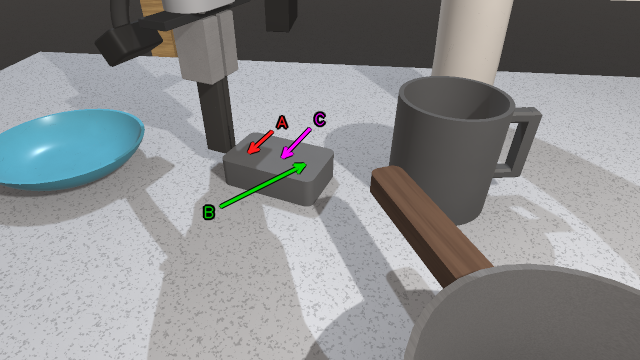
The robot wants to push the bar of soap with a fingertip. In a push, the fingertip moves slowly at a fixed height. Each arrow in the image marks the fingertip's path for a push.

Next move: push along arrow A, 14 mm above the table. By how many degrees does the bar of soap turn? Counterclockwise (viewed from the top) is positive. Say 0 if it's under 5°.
22
